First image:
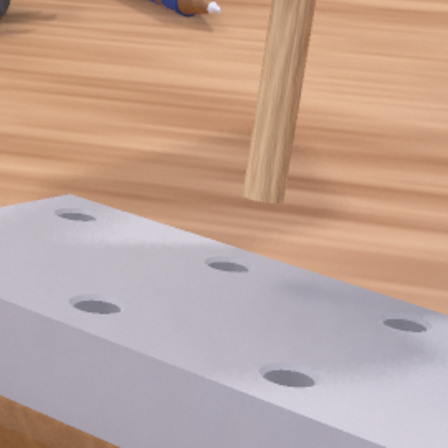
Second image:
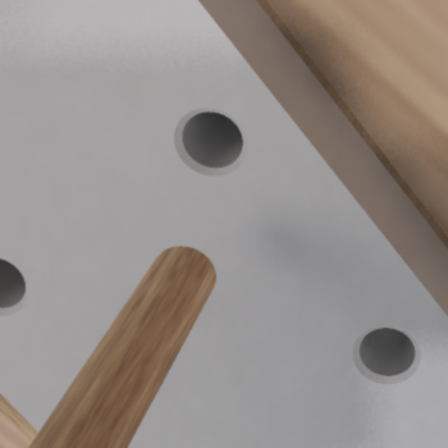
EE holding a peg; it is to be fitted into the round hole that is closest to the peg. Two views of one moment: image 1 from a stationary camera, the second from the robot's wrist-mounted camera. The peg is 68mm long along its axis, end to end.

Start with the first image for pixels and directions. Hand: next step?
Move the peg 4.2 mm left and 8.7 mm away from the camera. Then guide it straight in.
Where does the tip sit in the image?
[263, 197]
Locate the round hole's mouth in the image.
[229, 264]
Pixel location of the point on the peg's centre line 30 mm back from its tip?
[291, 17]
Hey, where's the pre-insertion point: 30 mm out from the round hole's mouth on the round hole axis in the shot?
[251, 96]
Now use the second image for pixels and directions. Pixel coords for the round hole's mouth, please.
[210, 142]
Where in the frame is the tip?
[184, 274]
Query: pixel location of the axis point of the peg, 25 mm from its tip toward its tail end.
[102, 409]
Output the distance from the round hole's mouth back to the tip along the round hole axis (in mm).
15.0 mm
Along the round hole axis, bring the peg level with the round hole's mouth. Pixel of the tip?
[221, 215]
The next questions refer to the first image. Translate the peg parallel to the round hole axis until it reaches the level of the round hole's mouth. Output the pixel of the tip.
[251, 282]
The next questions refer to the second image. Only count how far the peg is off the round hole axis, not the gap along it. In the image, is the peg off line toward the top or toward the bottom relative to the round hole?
Toward the bottom
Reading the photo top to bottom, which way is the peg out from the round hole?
Toward the bottom
